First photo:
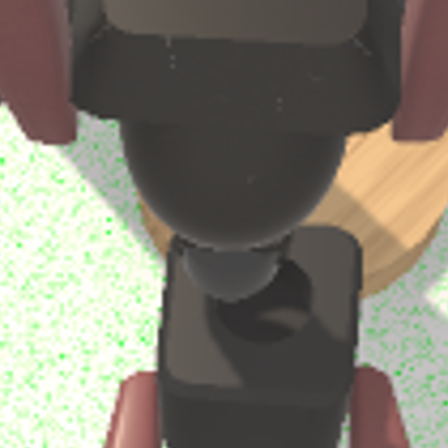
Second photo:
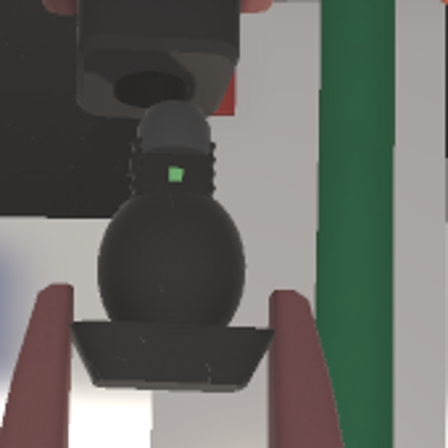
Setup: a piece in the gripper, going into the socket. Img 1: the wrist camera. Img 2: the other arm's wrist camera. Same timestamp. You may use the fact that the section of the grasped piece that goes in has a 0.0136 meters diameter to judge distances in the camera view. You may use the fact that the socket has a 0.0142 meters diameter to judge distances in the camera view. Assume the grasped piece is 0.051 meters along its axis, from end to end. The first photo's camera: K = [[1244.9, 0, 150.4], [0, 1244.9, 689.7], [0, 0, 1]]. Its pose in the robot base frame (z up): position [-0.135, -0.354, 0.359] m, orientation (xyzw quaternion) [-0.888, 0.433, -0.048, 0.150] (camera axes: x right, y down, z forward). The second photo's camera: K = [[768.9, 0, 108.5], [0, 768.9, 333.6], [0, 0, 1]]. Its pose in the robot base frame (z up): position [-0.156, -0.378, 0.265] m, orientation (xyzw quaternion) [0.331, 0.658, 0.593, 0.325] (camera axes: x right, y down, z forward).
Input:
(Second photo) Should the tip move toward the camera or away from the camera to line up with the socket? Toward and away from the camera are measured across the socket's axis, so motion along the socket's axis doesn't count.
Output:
Toward

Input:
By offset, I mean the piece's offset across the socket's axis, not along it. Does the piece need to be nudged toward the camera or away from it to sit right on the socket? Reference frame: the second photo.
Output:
Toward it
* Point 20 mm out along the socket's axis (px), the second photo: (147, 194)

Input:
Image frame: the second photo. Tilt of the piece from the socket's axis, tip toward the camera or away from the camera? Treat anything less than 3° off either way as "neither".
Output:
neither
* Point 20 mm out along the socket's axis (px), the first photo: (269, 211)
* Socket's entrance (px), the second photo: (149, 90)
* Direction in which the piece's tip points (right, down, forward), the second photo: [0.03, -0.99, 0.17]
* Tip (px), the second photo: (174, 113)
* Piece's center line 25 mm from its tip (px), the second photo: (171, 242)

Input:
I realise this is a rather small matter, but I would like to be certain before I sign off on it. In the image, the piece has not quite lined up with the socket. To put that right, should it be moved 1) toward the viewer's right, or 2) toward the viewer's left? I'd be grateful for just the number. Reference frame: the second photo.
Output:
2
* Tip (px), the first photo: (230, 267)
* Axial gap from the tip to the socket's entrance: 2.9 mm
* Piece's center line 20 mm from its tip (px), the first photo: (232, 176)
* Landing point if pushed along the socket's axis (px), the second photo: (174, 98)
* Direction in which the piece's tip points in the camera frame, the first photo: [0.05, 0.23, 0.97]

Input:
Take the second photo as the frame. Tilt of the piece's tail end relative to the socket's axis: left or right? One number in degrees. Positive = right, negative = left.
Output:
0

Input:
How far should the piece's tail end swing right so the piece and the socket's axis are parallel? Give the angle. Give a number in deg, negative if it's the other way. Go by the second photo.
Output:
0
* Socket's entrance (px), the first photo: (263, 297)
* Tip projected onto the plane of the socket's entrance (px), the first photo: (230, 278)
